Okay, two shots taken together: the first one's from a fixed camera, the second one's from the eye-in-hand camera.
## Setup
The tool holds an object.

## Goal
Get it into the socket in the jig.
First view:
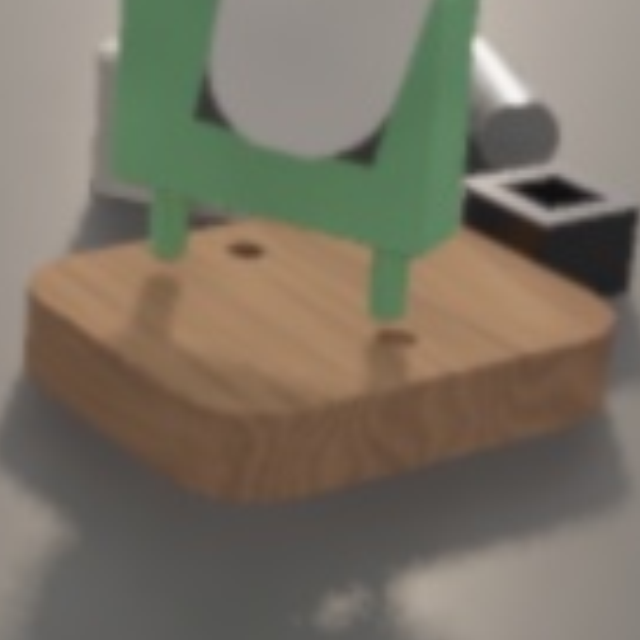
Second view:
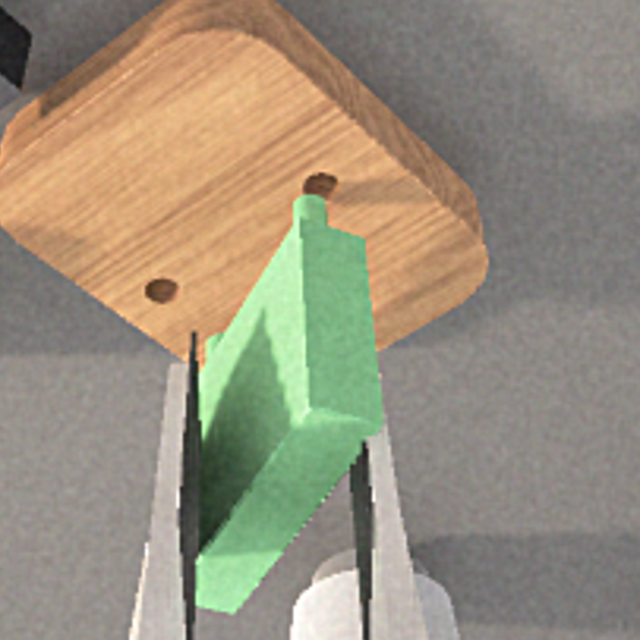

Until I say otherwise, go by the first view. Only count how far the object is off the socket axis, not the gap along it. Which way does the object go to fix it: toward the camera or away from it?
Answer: Away from the camera, 3 mm.

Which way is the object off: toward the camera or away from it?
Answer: Toward the camera, 3 mm.

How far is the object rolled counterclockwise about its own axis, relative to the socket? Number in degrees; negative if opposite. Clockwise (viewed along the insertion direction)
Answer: 24

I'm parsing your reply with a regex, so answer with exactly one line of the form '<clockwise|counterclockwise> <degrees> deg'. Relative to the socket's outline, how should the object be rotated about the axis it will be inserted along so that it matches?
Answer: clockwise 24 deg

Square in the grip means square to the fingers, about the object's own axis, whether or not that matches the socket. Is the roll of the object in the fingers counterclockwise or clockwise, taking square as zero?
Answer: Clockwise

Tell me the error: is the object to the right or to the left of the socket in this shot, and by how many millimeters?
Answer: To the left, 6 millimeters

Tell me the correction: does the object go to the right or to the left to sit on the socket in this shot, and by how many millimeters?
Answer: To the right, 6 millimeters
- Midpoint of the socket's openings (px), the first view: (317, 292)
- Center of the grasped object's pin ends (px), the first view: (274, 285)
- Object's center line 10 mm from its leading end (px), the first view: (279, 210)
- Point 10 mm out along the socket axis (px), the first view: (324, 218)
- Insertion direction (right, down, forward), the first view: [-0.05, 0.94, 0.35]
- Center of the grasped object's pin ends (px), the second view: (264, 275)
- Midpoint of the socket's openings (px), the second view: (239, 240)
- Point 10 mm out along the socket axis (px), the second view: (239, 289)
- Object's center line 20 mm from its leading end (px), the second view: (266, 378)
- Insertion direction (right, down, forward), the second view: [-0.05, -0.65, 0.76]
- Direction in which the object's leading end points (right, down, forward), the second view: [-0.06, -0.65, 0.76]
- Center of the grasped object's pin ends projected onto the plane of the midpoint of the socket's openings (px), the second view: (263, 266)
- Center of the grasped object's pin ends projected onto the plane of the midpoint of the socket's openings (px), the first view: (273, 298)

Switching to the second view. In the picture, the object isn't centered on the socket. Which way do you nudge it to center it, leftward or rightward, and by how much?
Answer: Leftward, 4 mm
